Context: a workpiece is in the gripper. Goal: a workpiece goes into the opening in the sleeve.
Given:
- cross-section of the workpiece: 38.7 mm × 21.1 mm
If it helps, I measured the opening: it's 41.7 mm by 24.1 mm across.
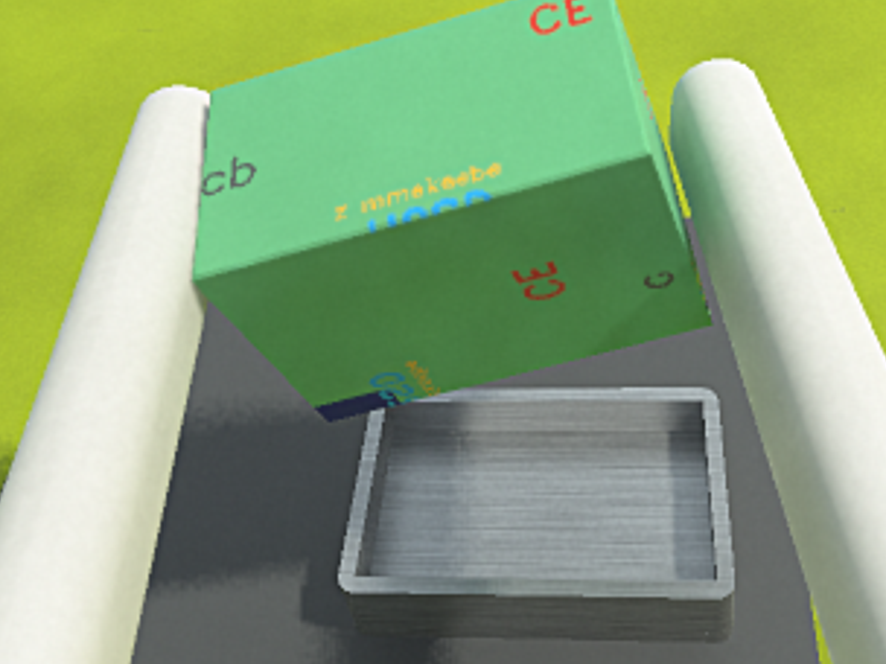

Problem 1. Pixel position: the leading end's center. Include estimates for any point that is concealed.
(504, 282)
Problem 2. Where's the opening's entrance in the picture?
(537, 483)
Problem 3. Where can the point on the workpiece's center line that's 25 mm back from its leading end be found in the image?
(419, 138)
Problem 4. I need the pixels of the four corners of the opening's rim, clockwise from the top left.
(386, 401), (703, 400), (717, 581), (354, 576)
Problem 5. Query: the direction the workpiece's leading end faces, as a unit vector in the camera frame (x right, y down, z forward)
[0.30, 0.65, 0.70]
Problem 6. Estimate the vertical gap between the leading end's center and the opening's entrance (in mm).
38 mm
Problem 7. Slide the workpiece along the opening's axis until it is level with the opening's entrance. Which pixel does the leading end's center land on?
(537, 494)
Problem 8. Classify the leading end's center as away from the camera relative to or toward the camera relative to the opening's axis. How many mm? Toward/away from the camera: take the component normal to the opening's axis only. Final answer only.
toward, 1 mm
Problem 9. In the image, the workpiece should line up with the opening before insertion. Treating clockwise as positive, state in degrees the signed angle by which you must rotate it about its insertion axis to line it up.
+8°
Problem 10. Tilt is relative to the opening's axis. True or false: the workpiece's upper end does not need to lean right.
false
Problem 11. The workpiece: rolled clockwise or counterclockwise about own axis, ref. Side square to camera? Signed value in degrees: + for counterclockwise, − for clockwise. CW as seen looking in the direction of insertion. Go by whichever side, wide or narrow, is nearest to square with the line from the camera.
-20
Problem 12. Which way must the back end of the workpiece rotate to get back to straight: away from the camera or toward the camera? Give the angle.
Away from the camera, 9°
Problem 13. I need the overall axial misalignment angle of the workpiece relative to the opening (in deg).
16°
